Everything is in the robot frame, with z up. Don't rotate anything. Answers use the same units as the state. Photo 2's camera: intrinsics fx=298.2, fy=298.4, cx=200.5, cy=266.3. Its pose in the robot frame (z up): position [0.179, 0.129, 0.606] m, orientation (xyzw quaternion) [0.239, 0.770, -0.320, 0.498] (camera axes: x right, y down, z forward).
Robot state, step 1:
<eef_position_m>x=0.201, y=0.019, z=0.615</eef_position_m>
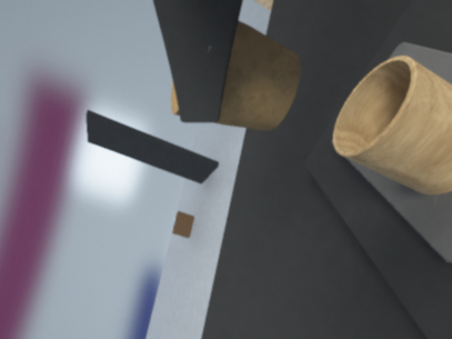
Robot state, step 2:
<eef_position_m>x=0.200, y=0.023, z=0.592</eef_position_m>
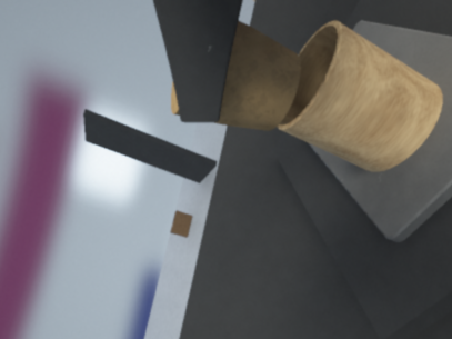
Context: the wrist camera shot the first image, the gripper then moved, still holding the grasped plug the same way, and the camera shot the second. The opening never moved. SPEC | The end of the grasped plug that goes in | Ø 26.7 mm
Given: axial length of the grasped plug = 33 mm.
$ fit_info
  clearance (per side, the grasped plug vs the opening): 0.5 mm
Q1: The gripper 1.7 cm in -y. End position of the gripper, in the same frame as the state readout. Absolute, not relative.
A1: x=0.200, y=0.006, z=0.592
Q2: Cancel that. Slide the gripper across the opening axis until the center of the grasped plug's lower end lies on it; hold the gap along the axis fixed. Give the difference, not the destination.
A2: x=-0.007, y=0.005, z=0.000
